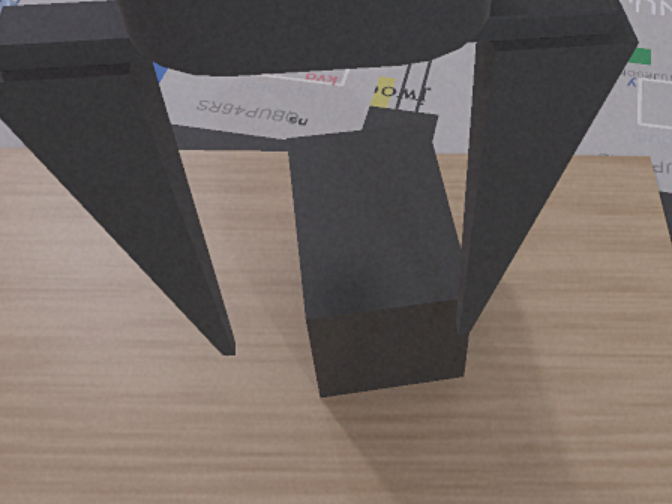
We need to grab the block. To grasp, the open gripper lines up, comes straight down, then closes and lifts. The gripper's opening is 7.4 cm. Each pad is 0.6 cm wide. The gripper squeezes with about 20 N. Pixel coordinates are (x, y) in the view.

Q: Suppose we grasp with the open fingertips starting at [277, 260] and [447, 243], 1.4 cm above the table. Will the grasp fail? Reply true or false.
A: false
